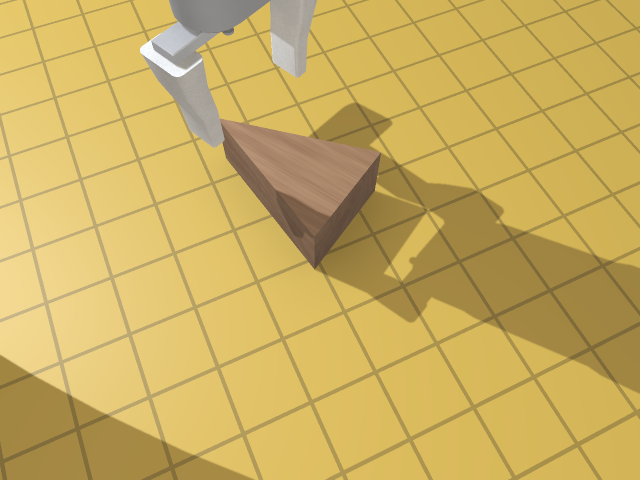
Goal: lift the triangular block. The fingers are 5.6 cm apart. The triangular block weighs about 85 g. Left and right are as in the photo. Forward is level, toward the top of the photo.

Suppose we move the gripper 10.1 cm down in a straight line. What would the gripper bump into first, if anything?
The table
